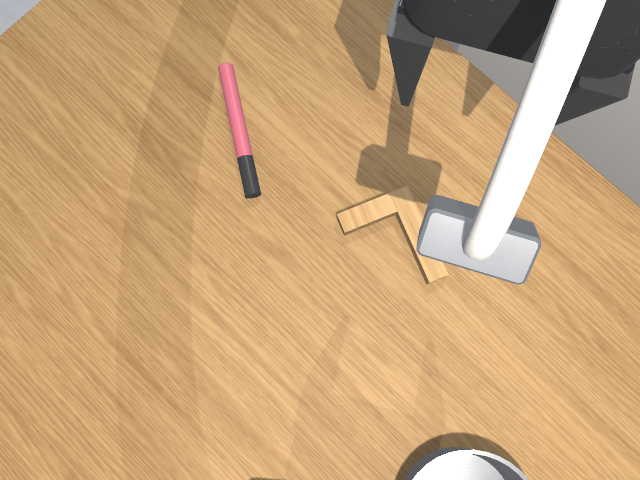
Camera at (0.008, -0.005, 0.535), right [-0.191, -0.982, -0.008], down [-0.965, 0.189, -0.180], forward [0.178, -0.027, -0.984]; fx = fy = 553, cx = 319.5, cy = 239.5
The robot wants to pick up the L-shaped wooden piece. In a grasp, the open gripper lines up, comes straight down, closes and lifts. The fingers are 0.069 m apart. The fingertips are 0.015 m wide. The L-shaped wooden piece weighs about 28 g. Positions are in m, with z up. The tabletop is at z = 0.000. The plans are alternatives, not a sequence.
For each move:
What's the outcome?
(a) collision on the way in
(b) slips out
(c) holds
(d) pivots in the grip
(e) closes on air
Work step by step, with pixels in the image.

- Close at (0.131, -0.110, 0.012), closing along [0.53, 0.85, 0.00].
Open fingertips: (371, 181) and (438, 206)
Their height above the table: 0.012 m
Way in: clear.
The fingers overlap it by 0.004 m from their tips.
They meet a corner or a slope.
That's too steep for friction to hold.
Answer: b

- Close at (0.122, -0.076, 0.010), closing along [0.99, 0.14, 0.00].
Open fingertips: (360, 177) and (385, 242)
Their height above the table: 0.010 m
Way in: clear.
The fingers overlap it by 0.006 m from their tips.
Width at the pads: 0.019 m
Once gripped, the pads press on it head-on.
Weight: about 28 g
Center of mass: (398, 227), 0.028 m horizontally from the middle of where it's gripped
The pads can hold that.
Answer: c
